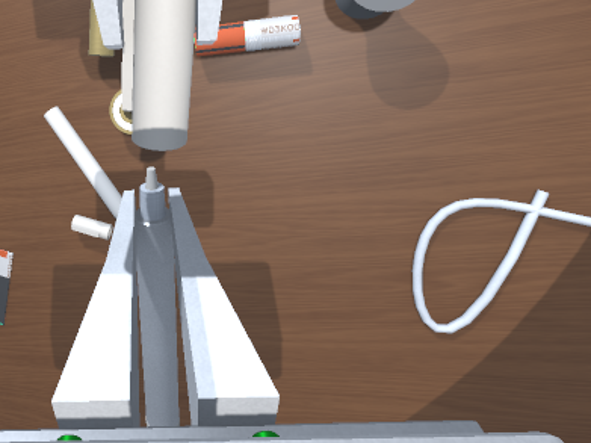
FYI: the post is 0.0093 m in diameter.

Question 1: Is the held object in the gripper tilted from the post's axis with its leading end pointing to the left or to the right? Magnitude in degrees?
4 degrees left
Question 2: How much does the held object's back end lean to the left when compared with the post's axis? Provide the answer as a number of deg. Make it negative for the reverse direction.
-4
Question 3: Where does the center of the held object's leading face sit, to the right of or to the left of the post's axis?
Right
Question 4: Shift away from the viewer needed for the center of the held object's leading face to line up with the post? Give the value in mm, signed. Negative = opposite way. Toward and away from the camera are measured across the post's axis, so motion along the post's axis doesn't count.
42.6
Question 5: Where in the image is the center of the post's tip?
(151, 168)
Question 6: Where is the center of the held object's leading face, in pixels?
(159, 140)
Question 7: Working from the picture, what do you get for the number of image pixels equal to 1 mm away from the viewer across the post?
1.2
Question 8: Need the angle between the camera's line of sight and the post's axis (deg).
65
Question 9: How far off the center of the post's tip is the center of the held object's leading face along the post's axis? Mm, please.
26.6 mm
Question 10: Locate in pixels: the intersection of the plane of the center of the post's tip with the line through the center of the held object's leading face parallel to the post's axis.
(163, 241)
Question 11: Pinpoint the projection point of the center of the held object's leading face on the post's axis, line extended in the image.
(147, 94)
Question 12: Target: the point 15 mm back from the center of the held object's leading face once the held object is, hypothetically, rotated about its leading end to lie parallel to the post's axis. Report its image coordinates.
(156, 75)
